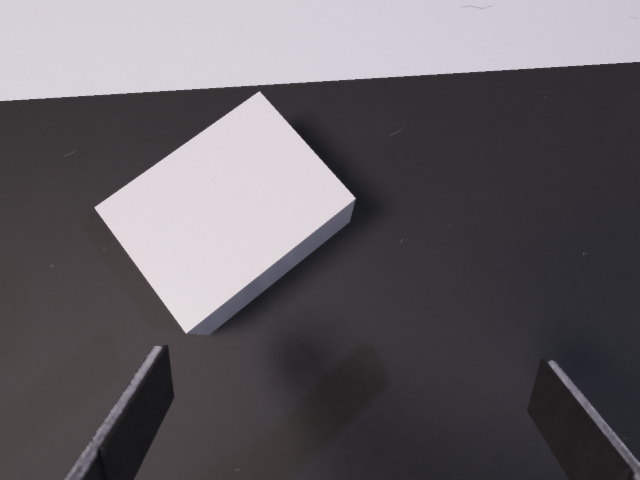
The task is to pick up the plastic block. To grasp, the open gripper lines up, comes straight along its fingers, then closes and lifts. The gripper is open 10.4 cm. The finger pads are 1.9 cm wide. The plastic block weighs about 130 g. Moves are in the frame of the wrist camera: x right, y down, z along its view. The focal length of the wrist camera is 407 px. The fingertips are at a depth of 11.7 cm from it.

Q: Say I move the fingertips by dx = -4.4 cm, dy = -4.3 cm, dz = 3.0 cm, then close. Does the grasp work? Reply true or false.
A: false

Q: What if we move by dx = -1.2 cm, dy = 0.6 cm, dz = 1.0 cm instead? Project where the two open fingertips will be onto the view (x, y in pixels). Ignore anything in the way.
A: (146, 378) and (478, 390)

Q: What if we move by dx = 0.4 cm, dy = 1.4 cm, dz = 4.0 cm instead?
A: (219, 373) and (488, 383)

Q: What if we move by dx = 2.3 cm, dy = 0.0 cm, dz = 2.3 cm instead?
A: (261, 350) and (563, 361)

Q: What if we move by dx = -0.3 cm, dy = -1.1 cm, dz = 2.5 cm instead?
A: (189, 316) and (488, 327)

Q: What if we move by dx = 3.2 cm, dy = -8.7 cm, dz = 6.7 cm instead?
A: (296, 132) and (527, 140)
